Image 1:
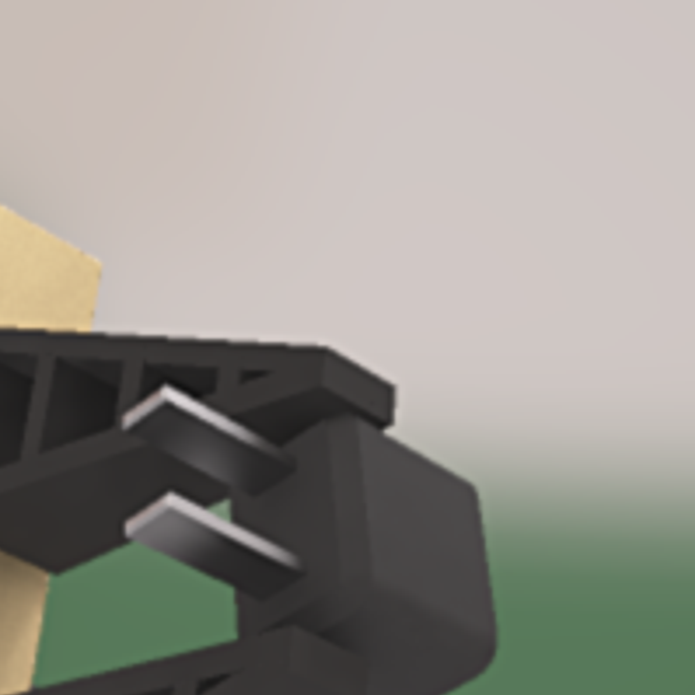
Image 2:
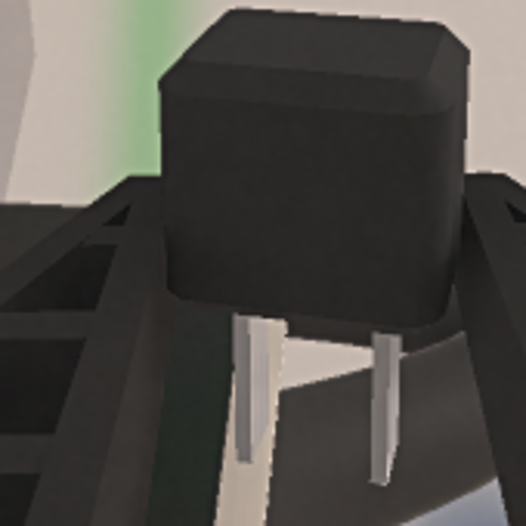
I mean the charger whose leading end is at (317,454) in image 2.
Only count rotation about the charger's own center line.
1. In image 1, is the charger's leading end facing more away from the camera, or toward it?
toward
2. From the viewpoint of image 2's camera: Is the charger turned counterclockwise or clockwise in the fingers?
clockwise
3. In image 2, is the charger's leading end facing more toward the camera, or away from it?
away
